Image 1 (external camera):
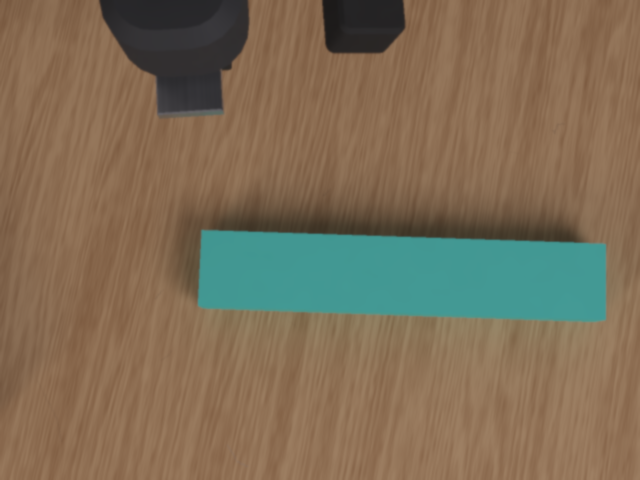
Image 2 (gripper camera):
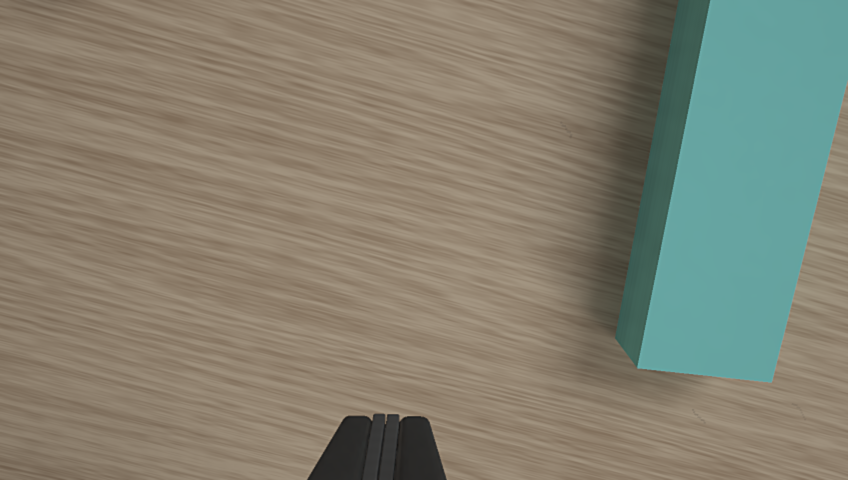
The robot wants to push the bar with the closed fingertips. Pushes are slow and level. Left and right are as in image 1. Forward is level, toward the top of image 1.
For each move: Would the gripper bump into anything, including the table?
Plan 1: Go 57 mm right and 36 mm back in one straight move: No.
